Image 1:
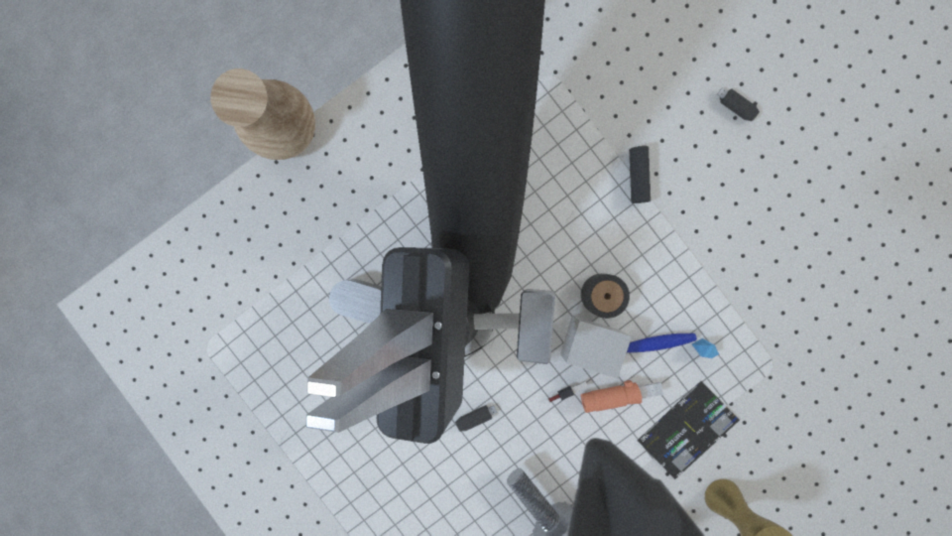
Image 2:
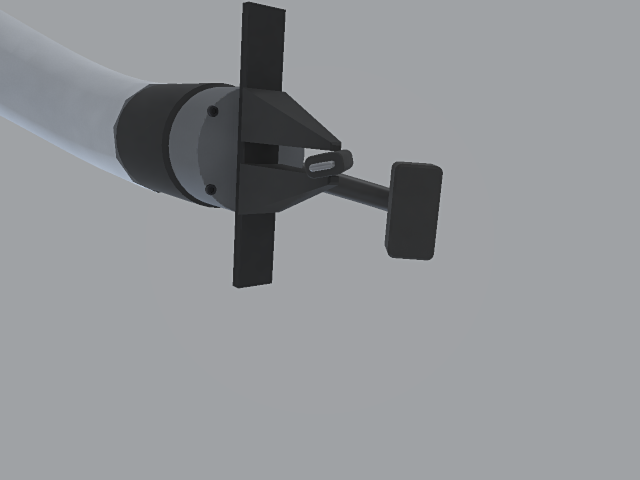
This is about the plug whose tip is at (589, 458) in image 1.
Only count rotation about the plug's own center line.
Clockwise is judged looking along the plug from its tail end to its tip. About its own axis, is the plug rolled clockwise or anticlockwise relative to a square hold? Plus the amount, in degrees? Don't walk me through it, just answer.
Clockwise, 13.7°
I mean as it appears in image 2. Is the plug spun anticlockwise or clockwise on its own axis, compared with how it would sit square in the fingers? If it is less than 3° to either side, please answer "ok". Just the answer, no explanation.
Anticlockwise
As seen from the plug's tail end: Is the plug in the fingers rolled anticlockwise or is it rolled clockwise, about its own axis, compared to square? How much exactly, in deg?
Clockwise, 13.7°
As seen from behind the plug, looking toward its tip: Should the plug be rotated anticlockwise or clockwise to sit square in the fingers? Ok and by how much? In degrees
Anticlockwise, 13.7°
